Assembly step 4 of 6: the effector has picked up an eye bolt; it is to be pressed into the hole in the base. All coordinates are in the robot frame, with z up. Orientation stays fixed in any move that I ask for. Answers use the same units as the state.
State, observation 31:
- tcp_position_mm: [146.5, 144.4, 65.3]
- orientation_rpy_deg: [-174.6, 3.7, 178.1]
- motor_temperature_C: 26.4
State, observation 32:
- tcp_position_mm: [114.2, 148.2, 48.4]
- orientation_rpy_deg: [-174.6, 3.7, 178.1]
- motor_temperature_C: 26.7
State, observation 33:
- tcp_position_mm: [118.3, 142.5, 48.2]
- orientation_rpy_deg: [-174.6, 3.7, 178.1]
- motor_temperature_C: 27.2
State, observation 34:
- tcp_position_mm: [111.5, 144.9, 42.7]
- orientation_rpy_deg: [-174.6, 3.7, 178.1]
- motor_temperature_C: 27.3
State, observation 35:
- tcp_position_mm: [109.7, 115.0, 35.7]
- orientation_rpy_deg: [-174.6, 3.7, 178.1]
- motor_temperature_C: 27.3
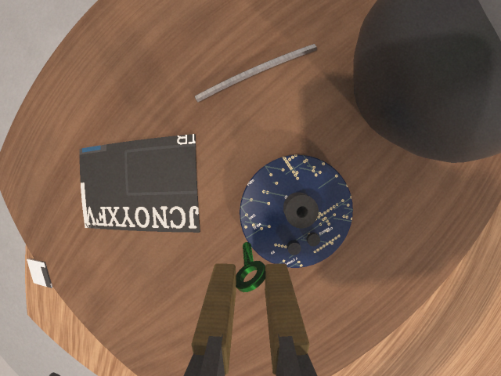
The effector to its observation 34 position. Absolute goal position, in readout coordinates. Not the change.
[111.5, 144.9, 42.7]
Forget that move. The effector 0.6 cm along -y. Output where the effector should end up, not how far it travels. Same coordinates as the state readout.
[109.7, 109.0, 35.7]
